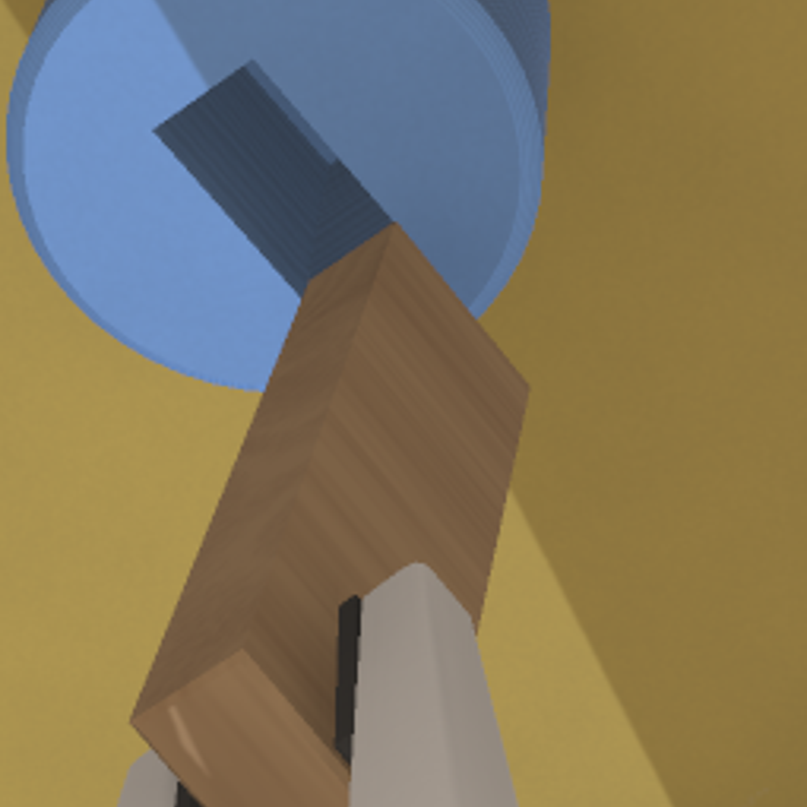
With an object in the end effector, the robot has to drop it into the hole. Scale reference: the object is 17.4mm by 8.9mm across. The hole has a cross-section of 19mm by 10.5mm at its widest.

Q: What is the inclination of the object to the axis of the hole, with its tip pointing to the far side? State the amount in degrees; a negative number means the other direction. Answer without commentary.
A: 6

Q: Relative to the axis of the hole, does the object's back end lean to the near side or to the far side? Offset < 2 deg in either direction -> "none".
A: Near side

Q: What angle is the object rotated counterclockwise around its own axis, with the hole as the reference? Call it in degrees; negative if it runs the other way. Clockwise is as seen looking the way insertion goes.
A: 1

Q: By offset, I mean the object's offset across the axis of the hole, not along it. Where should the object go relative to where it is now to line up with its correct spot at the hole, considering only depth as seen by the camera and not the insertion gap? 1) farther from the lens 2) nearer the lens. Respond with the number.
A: 2

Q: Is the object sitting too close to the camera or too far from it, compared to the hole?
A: Too far

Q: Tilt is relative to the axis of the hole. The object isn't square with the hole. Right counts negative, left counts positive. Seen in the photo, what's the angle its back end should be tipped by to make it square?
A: -4°

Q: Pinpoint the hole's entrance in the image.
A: (278, 181)

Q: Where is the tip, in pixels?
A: (420, 331)

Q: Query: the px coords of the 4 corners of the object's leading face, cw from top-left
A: (318, 279), (395, 226), (522, 382), (444, 433)

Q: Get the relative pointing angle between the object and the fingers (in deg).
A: 9

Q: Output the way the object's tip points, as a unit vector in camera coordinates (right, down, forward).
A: [0.18, -0.37, 0.91]

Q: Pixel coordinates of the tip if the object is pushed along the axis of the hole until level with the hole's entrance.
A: (423, 307)
